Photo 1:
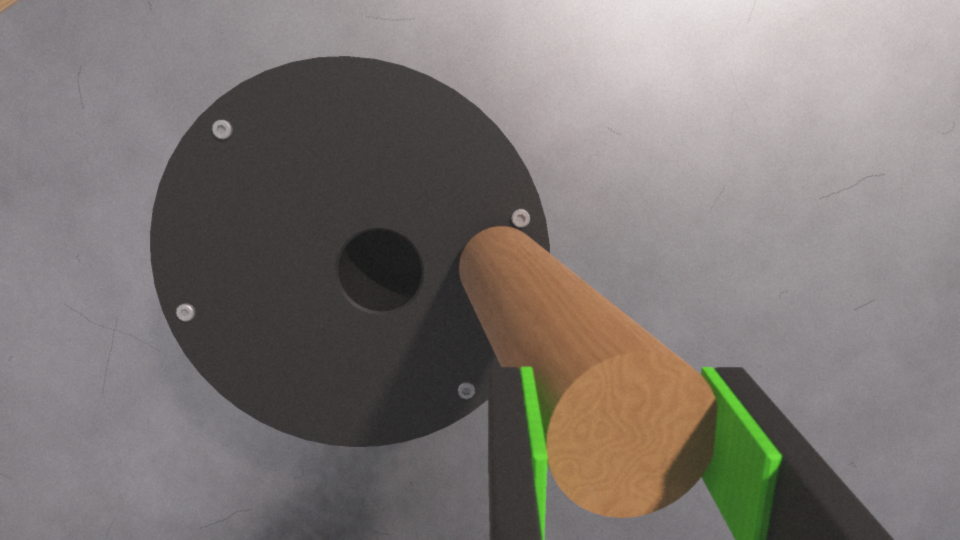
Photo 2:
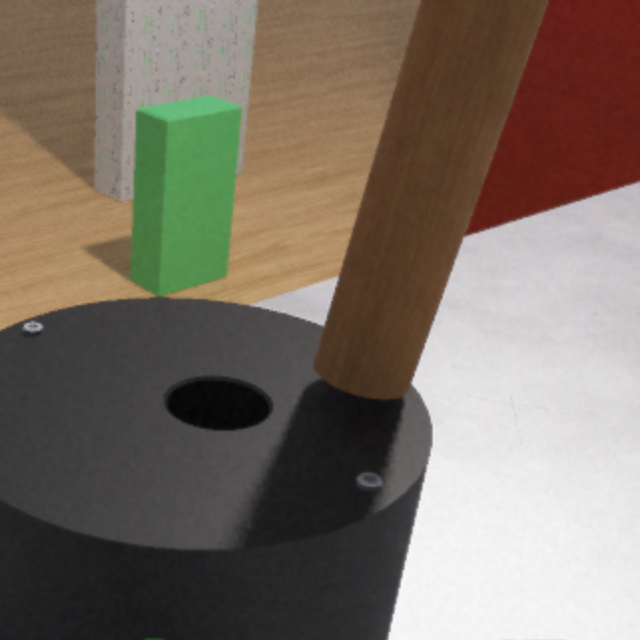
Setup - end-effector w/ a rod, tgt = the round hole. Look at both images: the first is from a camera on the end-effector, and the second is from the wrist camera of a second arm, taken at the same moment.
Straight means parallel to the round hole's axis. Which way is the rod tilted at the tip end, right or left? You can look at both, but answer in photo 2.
Left

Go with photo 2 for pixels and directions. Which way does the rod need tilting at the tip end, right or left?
Right

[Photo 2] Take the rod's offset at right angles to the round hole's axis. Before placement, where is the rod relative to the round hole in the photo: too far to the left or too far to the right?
It's too far to the right.

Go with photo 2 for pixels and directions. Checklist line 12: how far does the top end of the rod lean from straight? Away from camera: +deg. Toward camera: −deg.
2.8°

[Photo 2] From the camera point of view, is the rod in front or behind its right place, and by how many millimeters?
Behind, 14.4 mm
